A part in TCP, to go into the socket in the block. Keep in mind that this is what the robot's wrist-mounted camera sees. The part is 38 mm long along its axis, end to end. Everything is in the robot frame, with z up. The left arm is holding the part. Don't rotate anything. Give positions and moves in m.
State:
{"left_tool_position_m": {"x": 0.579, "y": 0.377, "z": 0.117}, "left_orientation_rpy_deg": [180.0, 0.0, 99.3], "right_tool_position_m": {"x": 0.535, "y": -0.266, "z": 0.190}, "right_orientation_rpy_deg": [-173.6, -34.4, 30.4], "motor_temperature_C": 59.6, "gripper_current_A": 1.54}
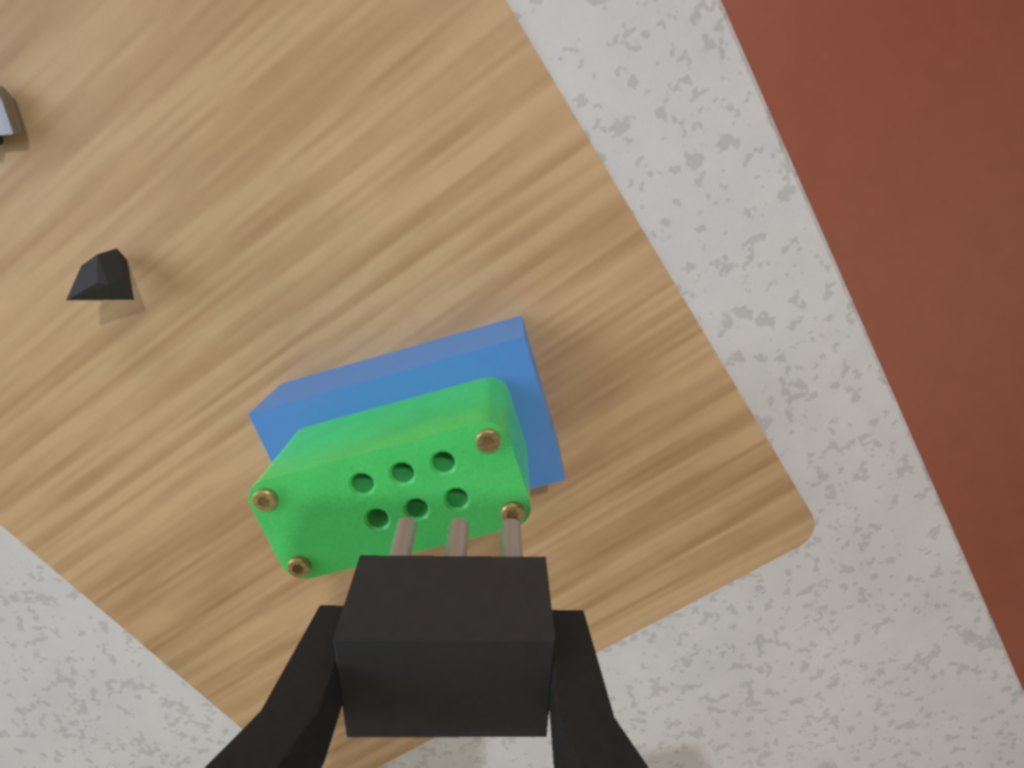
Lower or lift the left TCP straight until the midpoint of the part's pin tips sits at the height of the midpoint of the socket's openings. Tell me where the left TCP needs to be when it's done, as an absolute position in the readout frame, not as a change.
{"x": 0.579, "y": 0.377, "z": 0.090}
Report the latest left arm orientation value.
[180.0, 0.0, 99.3]
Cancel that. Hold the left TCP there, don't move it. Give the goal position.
{"x": 0.579, "y": 0.377, "z": 0.117}
